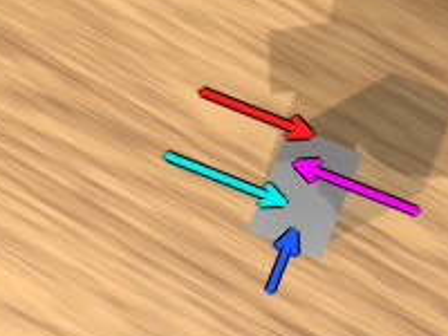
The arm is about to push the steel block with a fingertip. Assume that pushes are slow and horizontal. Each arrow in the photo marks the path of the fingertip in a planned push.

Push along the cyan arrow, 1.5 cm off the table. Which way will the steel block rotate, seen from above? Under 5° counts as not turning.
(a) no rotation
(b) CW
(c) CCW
c

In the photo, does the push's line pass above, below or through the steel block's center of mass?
Below it

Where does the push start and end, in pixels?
From [168, 156] to [282, 201]
